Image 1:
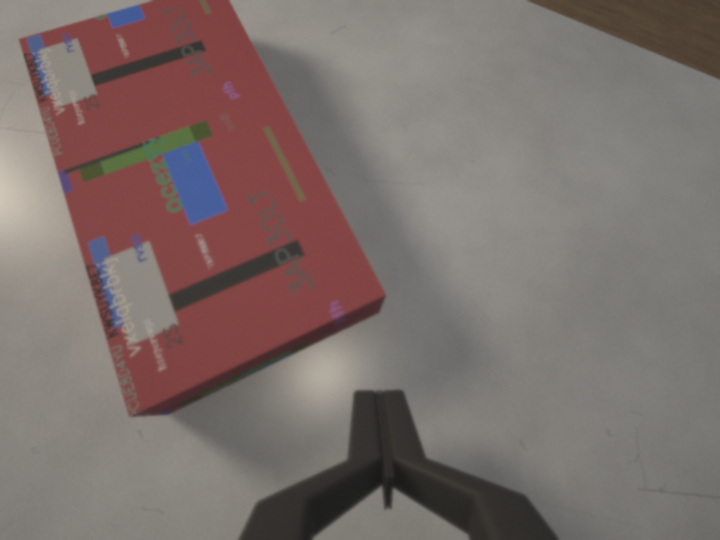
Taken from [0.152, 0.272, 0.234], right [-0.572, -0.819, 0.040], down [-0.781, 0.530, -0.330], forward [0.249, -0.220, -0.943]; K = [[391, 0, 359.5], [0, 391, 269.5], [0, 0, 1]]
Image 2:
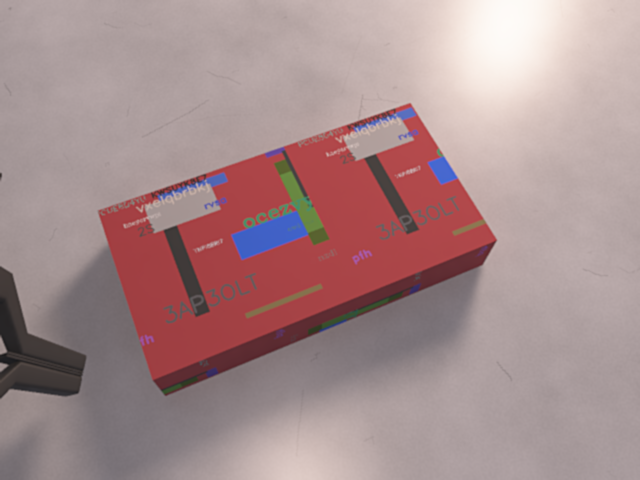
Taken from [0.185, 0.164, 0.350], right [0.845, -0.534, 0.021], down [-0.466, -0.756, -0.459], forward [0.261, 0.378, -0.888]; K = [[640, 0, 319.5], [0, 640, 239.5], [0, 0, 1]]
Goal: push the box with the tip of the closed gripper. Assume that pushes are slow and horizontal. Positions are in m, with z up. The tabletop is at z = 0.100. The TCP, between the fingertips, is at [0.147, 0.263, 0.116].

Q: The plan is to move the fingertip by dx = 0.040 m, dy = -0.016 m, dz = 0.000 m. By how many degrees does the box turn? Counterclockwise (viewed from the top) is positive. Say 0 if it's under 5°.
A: 8

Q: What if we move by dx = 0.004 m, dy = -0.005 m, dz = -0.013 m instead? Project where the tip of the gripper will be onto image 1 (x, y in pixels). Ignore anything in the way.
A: [379, 384]

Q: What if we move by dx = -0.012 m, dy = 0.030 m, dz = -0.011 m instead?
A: [314, 502]

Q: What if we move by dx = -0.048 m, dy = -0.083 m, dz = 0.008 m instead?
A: [717, 375]

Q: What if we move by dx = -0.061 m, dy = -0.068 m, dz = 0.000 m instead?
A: [694, 445]
